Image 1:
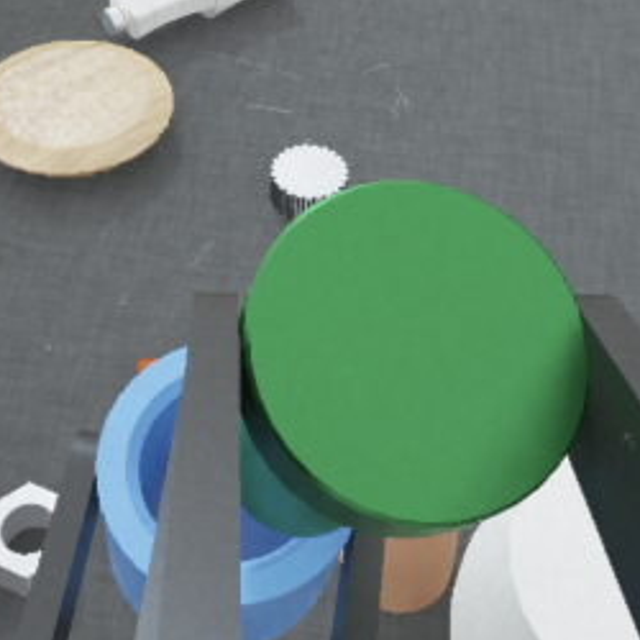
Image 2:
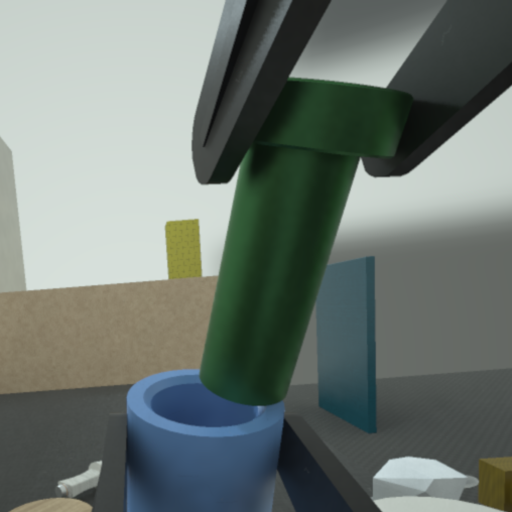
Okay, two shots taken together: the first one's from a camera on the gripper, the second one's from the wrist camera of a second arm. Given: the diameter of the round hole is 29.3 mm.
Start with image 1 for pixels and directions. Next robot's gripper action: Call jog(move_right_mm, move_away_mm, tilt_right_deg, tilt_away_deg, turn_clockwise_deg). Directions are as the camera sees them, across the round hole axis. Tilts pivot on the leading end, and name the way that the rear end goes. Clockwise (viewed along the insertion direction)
jog(-10.6, -2.4, -6, 8, 0)
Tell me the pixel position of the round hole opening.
[230, 464]
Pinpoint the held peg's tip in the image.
[301, 456]
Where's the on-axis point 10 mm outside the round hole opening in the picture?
[233, 443]
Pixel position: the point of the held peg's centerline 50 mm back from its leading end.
[376, 385]
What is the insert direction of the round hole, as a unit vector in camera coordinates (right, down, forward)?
[-0.05, 0.54, 0.84]
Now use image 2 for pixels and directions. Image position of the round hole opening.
[204, 397]
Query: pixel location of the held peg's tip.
[242, 381]
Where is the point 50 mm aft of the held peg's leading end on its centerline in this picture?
[291, 189]
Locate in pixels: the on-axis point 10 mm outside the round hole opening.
[206, 363]
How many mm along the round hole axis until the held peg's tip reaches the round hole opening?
4.0 mm
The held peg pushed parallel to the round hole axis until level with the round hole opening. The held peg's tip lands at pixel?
[241, 394]
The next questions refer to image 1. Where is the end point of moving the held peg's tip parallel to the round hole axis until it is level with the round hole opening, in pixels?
[299, 464]
